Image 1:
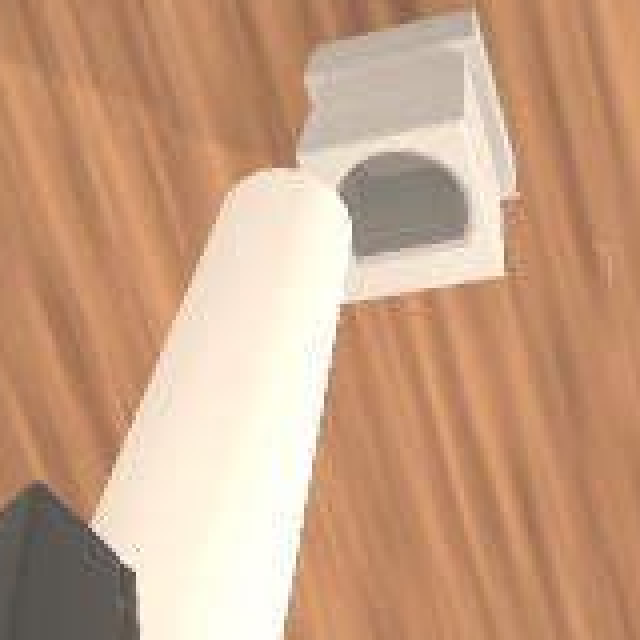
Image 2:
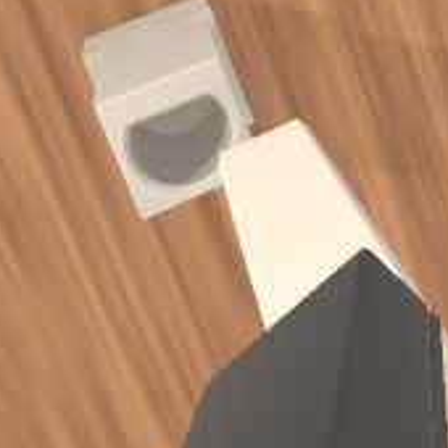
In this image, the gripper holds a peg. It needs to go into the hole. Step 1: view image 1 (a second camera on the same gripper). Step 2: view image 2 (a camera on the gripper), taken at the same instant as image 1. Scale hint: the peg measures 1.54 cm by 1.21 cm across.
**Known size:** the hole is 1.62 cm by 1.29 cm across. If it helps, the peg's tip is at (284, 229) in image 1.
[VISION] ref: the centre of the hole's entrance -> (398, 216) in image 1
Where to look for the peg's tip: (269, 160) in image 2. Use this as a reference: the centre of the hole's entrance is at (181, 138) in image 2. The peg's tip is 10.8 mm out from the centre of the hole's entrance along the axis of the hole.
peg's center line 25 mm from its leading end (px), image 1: (252, 338)
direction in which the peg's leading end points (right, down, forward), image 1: [0.25, -0.33, 0.91]
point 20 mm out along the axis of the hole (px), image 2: (190, 182)
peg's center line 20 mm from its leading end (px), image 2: (291, 205)
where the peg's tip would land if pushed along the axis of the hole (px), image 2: (259, 139)
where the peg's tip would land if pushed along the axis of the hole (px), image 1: (296, 194)

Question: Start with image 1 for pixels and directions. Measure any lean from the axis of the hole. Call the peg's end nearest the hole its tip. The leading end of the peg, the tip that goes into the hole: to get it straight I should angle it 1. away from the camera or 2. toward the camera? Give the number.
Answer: 1

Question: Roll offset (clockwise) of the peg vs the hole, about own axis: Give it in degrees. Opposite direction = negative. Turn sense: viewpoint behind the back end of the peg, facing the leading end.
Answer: -1
